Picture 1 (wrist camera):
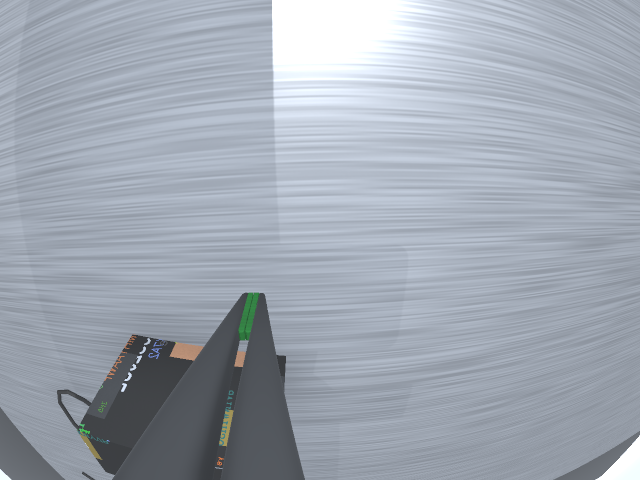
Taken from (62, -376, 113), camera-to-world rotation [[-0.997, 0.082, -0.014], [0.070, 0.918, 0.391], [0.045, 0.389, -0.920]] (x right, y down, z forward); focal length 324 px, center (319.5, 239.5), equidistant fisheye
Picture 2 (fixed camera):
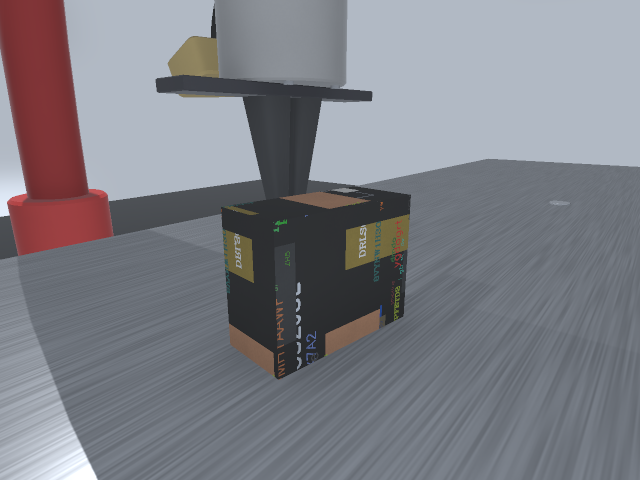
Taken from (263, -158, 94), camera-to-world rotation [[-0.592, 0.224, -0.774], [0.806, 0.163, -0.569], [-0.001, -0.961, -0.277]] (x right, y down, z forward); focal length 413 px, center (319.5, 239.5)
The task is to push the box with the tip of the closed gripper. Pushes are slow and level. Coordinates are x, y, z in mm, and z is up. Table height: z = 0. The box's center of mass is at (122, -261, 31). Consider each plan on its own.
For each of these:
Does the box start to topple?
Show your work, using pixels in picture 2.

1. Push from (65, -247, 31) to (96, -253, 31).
Center of mass: (322, 267)
Path: (406, 243) to (367, 256)
The push is 31 mm up, and the edge of the base is 39 mm past the center of mass.
Tipping takes table friction over about 1.3, and most tables have less.
Answer: No

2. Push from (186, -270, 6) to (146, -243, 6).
Center of mass: (322, 267)
Path: (197, 377) to (323, 353)
The push is 6 mm up, and the edge of the base is 40 mm past the center of mass.
Tipping takes table friction over about 6.7, and most tables have less.
Answer: No
